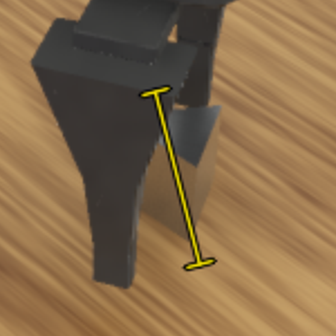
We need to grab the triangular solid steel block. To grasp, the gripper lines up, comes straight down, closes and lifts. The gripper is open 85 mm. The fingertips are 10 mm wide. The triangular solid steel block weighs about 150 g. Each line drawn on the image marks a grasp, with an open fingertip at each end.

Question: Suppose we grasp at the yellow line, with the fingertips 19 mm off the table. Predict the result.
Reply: It's held firmly, and lifts cleanly.
